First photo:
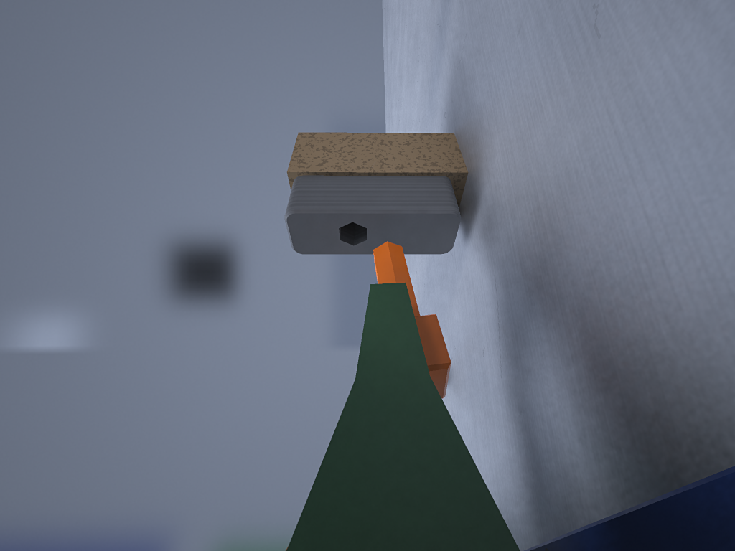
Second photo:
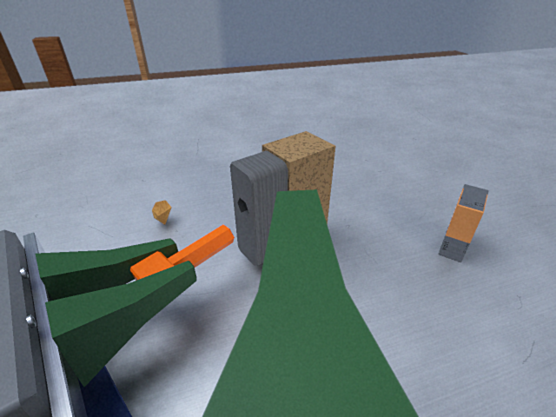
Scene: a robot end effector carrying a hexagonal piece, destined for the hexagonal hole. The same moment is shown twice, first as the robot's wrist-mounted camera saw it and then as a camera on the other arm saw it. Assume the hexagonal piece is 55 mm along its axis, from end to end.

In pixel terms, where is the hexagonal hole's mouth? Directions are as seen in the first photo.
(353, 234)

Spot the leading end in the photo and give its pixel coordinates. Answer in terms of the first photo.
(387, 253)

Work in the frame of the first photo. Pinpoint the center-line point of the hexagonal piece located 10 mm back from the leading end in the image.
(391, 271)

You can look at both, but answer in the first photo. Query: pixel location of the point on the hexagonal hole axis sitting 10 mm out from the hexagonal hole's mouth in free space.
(352, 251)

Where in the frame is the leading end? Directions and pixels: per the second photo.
(228, 233)

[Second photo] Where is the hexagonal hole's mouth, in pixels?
(243, 207)

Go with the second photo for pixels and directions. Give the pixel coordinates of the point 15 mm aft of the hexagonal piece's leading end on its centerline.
(207, 246)

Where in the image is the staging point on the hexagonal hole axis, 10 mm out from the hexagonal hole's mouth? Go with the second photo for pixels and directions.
(228, 213)

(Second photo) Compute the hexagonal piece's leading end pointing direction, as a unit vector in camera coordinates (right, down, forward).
[0.72, -0.48, 0.51]

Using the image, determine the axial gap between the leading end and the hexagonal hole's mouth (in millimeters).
11.3

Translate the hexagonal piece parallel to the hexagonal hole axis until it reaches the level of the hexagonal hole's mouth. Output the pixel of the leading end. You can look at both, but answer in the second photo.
(244, 225)

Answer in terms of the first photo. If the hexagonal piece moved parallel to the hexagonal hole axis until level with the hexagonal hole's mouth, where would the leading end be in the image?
(386, 233)

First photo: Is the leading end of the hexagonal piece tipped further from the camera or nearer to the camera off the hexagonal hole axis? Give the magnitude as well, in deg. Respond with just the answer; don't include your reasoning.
7° further

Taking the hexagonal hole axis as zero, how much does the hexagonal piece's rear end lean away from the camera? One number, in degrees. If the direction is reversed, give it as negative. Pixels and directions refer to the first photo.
-7

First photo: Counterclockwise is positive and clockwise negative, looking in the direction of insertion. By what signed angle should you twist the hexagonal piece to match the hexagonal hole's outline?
-4°

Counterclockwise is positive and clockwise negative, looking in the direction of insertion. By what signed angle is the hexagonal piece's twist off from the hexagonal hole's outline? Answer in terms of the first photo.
+4°

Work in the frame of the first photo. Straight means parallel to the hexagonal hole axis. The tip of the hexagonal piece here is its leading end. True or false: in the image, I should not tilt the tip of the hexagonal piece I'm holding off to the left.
True

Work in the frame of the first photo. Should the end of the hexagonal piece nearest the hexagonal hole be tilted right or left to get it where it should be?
right

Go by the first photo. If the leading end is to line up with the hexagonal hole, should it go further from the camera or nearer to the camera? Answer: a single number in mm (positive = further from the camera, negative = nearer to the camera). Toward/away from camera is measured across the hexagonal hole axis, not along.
0.3

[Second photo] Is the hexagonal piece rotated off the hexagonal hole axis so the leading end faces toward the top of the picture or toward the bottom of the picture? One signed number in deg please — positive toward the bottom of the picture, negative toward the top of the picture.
-8

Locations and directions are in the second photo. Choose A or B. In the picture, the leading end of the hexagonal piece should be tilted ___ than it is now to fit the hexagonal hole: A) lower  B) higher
A
